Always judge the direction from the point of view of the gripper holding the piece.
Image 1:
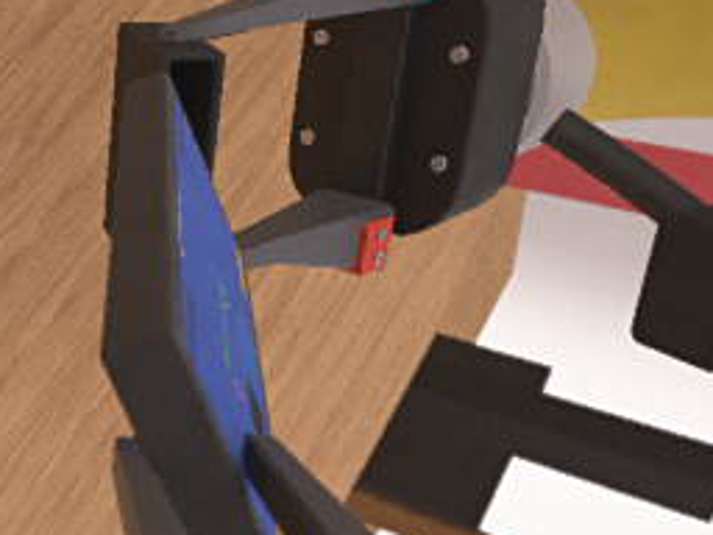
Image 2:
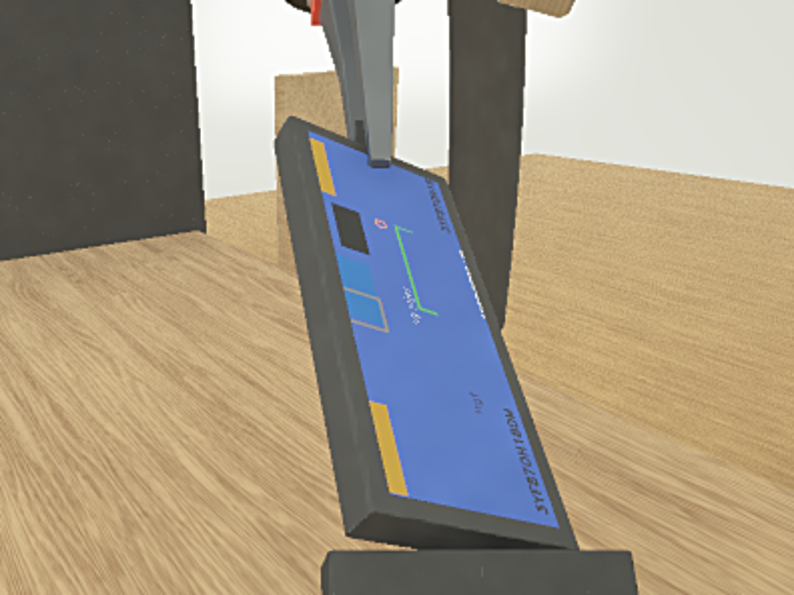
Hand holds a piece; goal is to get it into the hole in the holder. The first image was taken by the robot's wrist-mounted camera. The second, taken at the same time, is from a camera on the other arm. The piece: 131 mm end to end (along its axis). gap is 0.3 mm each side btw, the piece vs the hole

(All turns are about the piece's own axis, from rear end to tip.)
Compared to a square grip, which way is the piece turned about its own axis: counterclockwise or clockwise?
counterclockwise
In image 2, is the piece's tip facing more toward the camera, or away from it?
toward
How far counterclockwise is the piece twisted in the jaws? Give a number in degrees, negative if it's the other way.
27
